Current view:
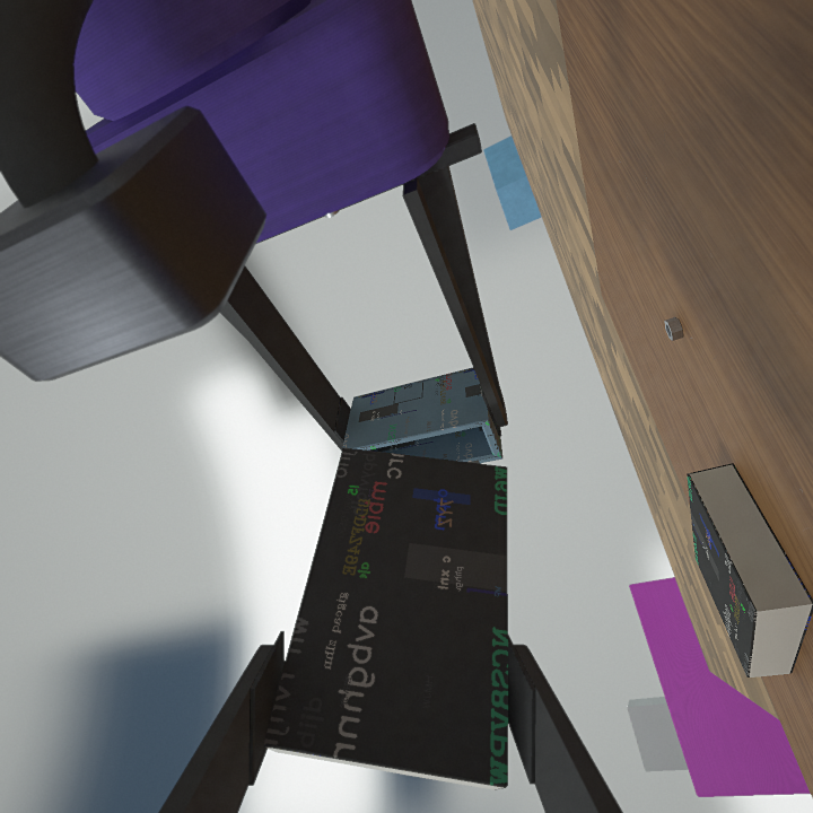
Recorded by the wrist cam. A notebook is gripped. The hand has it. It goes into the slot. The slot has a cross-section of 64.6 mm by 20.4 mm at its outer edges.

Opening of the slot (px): (422, 455)
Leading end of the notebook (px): (423, 470)
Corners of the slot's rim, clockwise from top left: (353, 454), (481, 427), (492, 455), (370, 479)
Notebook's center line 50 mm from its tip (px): (406, 595)
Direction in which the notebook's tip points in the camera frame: [0.13, -0.76, 0.64]
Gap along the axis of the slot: 29.4 mm
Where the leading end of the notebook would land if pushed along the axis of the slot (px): (425, 417)
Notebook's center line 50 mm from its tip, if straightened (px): (417, 591)
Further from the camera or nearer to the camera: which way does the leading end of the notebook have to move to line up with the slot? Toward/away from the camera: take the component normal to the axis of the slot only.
Further
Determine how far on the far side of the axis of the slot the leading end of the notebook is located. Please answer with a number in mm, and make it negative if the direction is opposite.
-26.0
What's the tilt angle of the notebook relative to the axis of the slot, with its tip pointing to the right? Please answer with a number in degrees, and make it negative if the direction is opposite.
4
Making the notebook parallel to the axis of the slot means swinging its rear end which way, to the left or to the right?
Right
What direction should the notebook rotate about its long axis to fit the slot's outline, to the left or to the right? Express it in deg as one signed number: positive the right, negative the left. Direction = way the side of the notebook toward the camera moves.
-22
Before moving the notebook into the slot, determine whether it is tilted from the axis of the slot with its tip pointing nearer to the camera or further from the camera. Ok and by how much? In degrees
Nearer, 6°
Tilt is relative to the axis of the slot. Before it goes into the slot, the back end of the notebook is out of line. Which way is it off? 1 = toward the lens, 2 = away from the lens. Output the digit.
2
